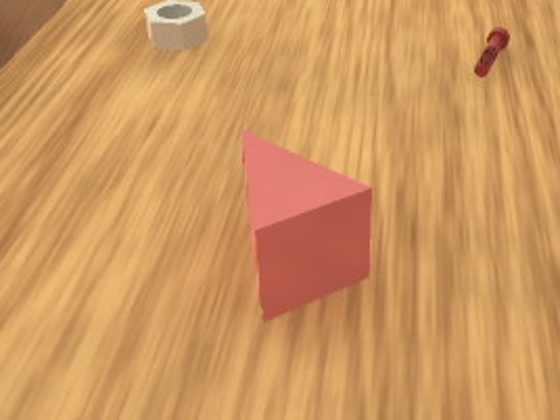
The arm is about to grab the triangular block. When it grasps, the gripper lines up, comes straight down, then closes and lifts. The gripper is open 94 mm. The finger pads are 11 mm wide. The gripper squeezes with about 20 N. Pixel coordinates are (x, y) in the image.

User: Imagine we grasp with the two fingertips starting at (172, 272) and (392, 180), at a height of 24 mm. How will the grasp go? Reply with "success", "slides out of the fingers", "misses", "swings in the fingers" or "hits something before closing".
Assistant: success
